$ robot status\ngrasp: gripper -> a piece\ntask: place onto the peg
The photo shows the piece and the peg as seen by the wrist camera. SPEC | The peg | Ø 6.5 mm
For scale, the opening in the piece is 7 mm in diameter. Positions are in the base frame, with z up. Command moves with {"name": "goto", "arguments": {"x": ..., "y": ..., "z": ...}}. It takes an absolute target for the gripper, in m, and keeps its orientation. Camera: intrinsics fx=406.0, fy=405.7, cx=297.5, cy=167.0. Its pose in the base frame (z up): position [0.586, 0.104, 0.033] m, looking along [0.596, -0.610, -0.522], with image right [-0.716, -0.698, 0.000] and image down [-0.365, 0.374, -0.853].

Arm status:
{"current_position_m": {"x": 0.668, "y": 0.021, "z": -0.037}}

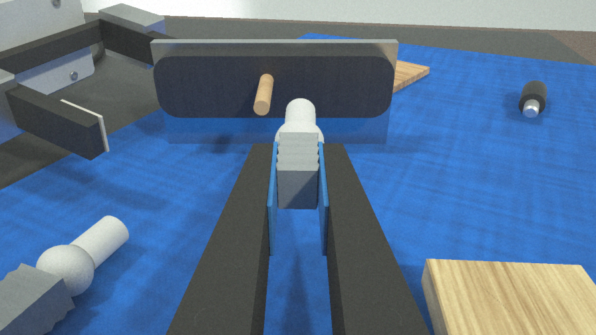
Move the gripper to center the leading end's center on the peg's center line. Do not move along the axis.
{"name": "goto", "arguments": {"x": 0.679, "y": 0.032, "z": -0.036}}
